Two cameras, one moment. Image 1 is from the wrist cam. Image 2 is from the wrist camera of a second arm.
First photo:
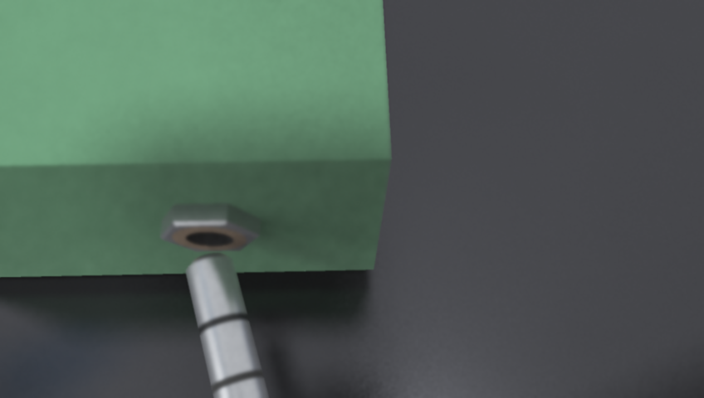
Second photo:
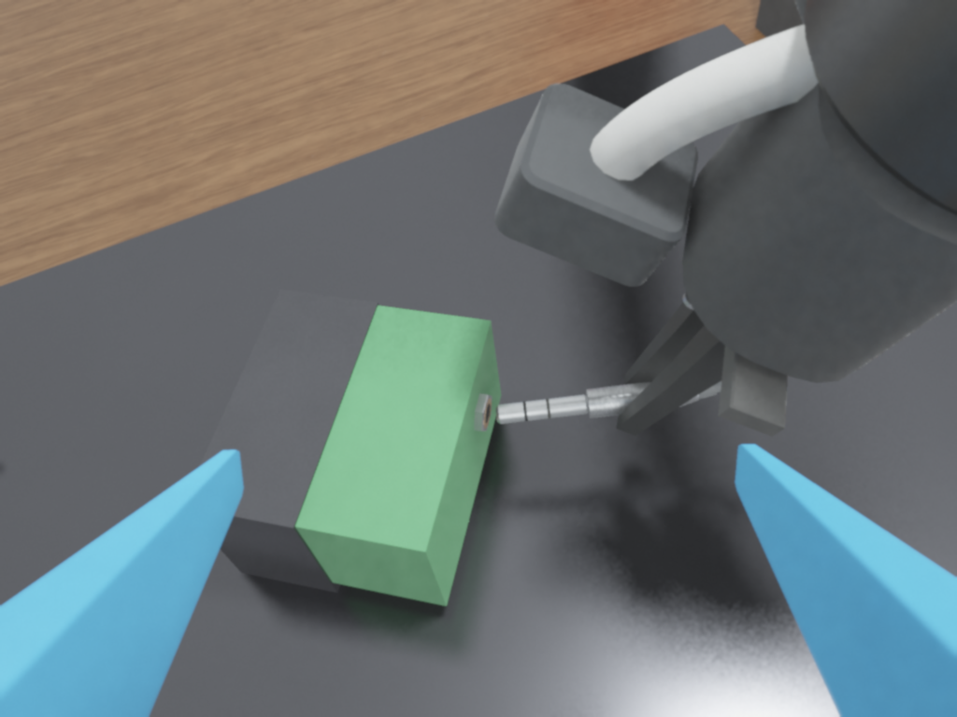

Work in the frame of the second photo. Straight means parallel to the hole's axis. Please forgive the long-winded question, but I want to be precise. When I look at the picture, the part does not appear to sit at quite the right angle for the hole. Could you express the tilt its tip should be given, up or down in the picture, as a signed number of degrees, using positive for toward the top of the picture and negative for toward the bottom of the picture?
+16°

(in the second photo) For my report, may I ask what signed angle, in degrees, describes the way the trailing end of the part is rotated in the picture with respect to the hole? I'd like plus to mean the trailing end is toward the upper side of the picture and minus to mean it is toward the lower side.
+16°

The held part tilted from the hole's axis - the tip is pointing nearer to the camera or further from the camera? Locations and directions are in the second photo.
nearer
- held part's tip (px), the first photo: (208, 259)
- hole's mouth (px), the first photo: (209, 239)
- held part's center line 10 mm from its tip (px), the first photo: (225, 329)
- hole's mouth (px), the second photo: (487, 413)
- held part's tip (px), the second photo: (496, 414)
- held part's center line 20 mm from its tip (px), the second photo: (557, 407)
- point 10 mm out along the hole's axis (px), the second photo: (517, 418)
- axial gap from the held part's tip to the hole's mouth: 3 mm
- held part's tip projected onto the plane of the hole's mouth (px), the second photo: (487, 413)
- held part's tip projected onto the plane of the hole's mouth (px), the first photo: (209, 239)

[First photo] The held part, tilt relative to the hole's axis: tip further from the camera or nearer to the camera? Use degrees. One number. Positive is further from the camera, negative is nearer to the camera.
6

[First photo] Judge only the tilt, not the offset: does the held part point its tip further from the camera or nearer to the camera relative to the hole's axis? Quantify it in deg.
6° further
